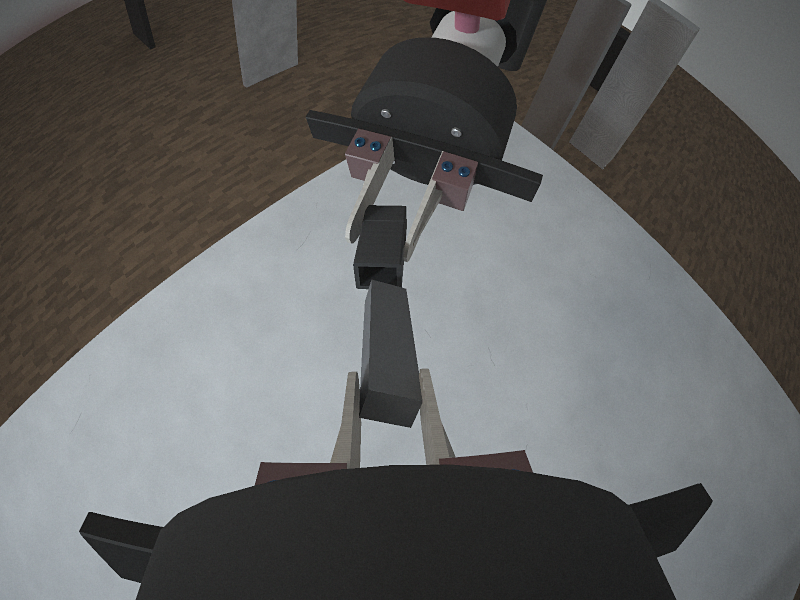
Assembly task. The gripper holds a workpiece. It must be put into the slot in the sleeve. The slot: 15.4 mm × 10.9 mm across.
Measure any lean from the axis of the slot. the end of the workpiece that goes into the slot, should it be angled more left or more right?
right
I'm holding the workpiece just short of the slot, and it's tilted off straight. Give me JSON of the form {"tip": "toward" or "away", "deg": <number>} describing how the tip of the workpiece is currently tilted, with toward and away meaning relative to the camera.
{"tip": "away", "deg": 21}
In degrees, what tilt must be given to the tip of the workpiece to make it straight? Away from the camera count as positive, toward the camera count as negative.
-21°
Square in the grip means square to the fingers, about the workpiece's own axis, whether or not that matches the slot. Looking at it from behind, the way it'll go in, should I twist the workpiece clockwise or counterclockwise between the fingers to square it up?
counterclockwise
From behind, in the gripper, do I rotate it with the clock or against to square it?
against
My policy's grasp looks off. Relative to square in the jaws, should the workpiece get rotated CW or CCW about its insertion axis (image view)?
CCW
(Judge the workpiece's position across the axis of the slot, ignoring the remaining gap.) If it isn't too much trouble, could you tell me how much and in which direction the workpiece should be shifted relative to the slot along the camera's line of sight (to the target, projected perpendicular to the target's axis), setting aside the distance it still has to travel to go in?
2.7 mm toward the camera
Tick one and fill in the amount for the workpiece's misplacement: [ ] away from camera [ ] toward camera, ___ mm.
Away from camera, 2.7 mm
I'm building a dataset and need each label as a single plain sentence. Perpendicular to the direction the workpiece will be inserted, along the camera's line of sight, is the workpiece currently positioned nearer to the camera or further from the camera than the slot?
It is positioned further from the camera.
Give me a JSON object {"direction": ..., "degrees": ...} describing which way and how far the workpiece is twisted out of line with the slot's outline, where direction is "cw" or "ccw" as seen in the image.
{"direction": "cw", "degrees": 18}
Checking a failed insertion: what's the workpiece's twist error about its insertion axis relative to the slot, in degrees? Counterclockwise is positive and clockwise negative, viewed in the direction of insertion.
-18°
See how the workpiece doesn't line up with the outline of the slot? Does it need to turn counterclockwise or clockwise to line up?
counterclockwise
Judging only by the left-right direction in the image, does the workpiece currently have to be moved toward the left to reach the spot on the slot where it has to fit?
Yes
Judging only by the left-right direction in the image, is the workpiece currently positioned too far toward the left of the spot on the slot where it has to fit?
No
